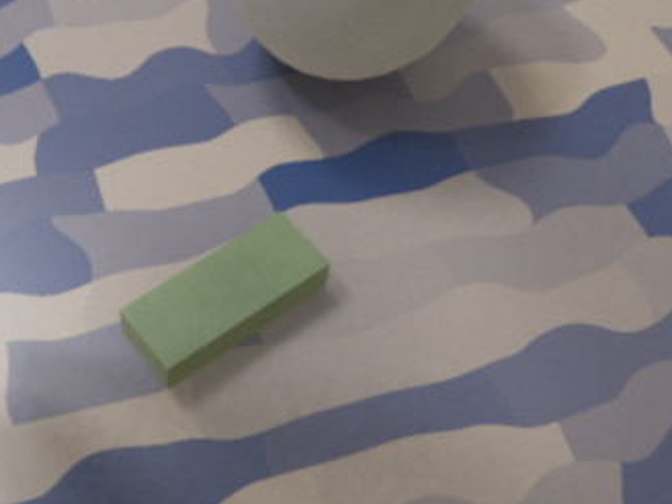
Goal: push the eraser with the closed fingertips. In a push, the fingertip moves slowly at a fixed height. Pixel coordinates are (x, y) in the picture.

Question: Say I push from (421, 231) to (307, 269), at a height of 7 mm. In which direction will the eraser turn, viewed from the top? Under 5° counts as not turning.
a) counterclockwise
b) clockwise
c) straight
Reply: c
